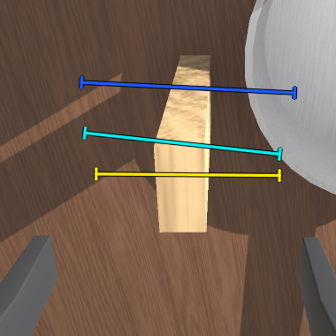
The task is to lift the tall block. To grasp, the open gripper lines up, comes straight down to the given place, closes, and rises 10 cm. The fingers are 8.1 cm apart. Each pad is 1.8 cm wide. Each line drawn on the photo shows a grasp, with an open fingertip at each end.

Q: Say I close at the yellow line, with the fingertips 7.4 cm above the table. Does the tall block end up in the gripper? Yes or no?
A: Yes
